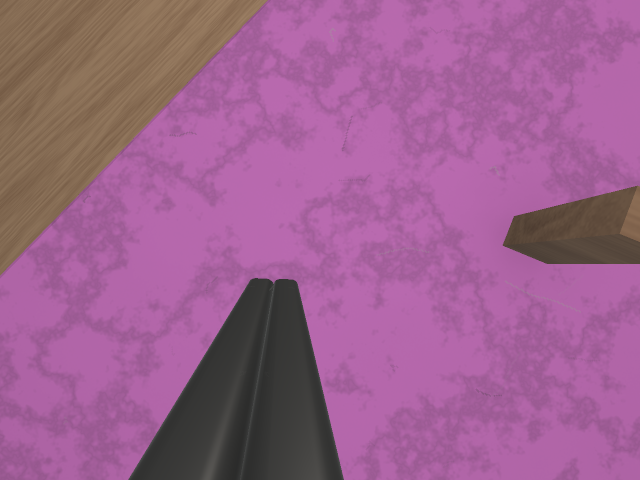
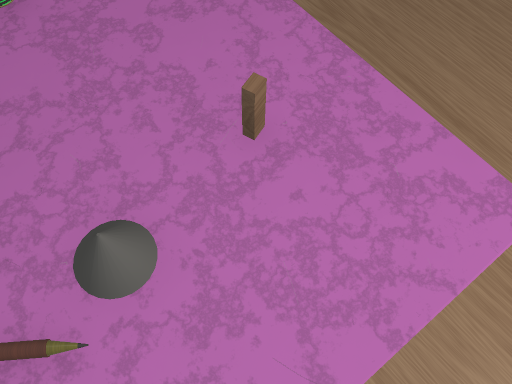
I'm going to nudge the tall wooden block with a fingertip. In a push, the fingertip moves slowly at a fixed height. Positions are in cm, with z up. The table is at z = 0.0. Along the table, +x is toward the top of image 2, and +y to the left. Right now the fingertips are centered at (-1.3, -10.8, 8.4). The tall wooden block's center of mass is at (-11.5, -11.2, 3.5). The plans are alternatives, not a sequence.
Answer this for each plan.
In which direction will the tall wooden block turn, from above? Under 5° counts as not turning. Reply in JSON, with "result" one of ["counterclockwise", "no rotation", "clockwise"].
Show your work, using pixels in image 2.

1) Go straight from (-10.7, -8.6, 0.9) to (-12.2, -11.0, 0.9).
Center of mass: (253, 108)
Path: (227, 118) to (251, 131)
Looking along the push, its line passes 0.7 cm right of the center of mass.
Pushing on the right turns it counterclockwise.
Answer: {"result": "counterclockwise"}

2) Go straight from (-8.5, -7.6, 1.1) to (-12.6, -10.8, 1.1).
Center of mass: (253, 108)
Path: (218, 99) to (249, 133)
Looking along the push, its line passes 1.0 cm right of the center of mass.
Pushing on the right turns it counterclockwise.
Answer: {"result": "counterclockwise"}
